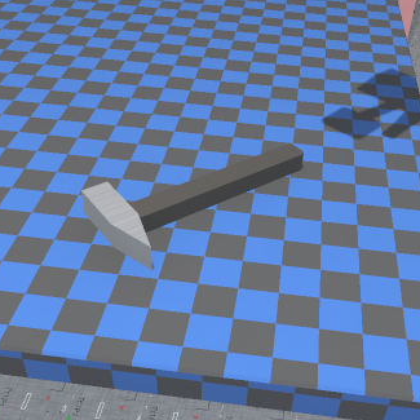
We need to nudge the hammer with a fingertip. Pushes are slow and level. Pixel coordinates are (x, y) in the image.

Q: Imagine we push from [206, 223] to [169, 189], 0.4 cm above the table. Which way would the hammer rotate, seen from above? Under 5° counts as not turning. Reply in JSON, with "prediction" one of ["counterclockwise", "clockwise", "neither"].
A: {"prediction": "counterclockwise"}
